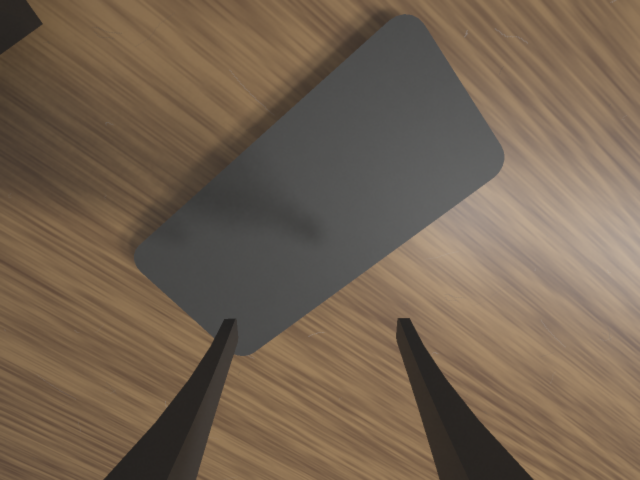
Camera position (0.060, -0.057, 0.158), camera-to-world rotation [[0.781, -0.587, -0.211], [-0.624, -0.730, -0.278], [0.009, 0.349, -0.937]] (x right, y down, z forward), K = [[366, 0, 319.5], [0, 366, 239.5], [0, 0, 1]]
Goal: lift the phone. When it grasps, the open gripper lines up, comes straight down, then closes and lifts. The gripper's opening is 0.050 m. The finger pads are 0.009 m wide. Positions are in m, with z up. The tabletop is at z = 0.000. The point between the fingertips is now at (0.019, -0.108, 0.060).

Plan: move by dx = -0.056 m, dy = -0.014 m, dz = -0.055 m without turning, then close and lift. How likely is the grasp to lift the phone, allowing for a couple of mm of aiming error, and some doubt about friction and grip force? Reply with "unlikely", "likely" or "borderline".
unlikely
